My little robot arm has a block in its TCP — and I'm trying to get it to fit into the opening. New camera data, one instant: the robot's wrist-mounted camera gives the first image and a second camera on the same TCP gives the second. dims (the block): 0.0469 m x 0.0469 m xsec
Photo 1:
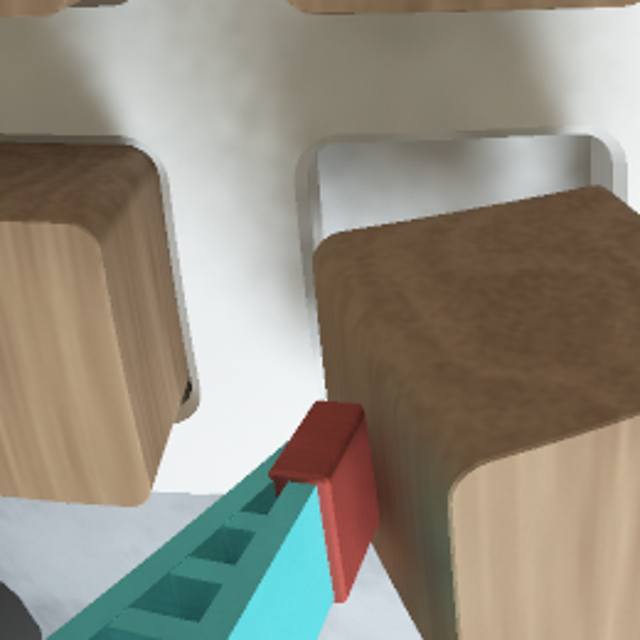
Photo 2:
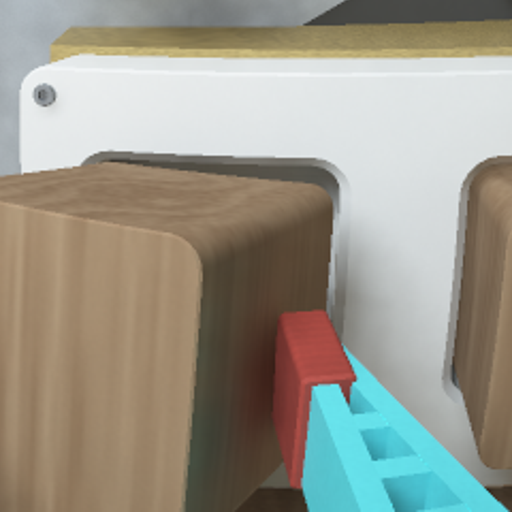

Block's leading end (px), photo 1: (473, 342)
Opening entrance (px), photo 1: (467, 284)
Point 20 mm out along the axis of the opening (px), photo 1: (479, 343)
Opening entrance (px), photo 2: (207, 286)
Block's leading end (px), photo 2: (198, 300)
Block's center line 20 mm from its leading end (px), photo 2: (140, 329)
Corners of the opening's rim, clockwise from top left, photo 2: (83, 158), (341, 168), (327, 400), (85, 381)
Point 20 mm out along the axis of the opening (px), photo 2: (190, 327)
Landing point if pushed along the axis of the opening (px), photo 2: (210, 272)
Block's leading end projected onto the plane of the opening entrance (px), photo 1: (465, 300)
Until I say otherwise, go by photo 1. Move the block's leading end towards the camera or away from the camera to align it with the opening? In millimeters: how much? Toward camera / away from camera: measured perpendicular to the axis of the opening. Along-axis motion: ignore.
3 mm towards
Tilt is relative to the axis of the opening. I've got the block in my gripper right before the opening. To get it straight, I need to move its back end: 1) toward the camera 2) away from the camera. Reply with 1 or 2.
1
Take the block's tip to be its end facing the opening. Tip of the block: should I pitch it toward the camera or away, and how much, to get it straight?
Away, 9°
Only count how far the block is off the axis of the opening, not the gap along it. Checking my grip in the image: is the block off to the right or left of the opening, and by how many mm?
Left, 1 mm
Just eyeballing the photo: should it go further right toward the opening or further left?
It should go further right.
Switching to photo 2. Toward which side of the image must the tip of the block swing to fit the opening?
Left
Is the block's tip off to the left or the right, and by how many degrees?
The right, 19°
